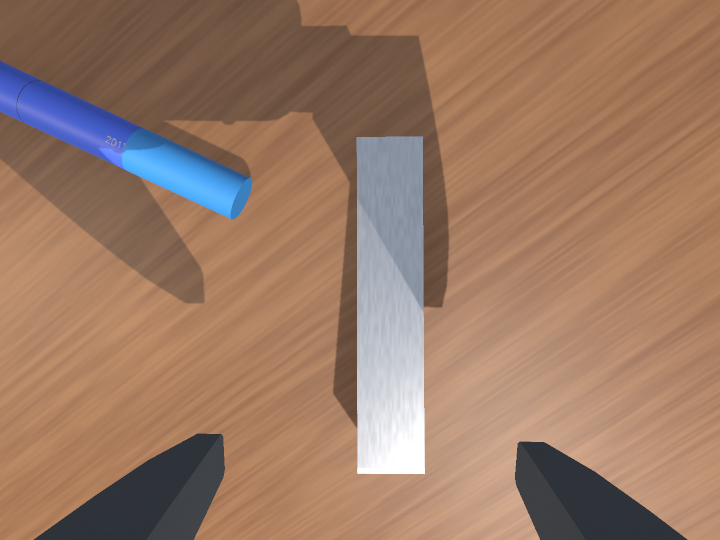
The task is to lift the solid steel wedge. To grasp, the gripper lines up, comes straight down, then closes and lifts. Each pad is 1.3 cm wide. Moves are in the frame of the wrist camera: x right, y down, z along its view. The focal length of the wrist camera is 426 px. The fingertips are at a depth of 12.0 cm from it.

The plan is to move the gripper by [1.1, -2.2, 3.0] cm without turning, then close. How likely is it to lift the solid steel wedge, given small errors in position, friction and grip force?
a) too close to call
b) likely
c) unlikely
a

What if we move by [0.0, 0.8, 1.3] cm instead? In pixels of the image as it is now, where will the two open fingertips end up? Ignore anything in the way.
[237, 458] and [500, 465]

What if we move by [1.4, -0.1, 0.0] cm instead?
[272, 450] and [565, 457]
